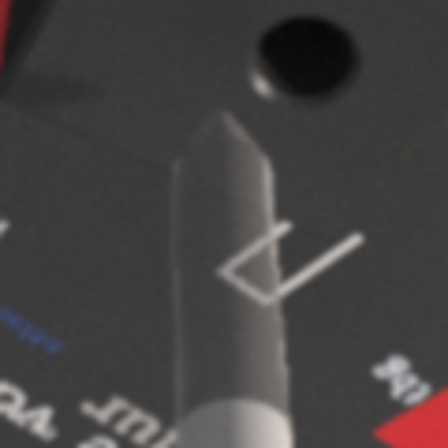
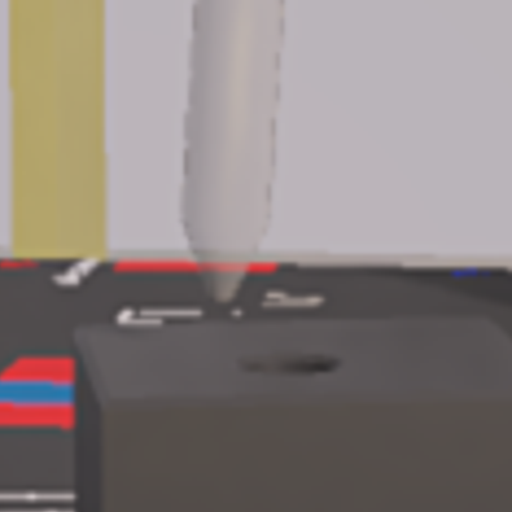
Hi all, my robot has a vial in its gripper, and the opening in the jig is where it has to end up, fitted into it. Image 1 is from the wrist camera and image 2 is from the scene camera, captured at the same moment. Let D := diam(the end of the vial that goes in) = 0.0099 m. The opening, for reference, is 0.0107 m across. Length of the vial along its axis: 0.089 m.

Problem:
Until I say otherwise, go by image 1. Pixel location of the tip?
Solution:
(219, 119)
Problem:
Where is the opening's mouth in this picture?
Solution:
(304, 63)
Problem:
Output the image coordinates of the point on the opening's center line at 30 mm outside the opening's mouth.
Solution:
(308, 264)
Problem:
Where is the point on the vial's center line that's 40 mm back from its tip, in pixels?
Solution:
(231, 402)
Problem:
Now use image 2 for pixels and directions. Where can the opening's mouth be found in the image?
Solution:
(287, 363)
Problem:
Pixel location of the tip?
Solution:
(220, 299)
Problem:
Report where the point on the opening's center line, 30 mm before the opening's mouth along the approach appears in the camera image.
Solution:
(288, 92)
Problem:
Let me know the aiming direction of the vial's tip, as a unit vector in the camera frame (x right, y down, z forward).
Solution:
[-0.06, 0.97, 0.22]
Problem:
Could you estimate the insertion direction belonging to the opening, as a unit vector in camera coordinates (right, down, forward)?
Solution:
[0.01, 0.98, 0.20]
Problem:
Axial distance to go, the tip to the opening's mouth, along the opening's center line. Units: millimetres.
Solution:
6.2 mm
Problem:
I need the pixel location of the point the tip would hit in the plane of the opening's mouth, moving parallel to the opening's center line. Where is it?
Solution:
(220, 353)
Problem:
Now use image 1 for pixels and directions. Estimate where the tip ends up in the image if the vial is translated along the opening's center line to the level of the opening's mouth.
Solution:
(220, 82)
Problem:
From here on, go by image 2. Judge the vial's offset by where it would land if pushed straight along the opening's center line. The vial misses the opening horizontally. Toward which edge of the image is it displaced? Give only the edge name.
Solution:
left
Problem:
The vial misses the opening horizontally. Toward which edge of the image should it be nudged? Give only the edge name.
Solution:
right
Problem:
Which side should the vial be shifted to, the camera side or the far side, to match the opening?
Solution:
The camera side, 5.7 mm.
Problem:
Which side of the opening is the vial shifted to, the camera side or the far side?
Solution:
The far side, 5.7 mm.
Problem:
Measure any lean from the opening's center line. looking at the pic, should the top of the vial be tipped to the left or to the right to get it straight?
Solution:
left
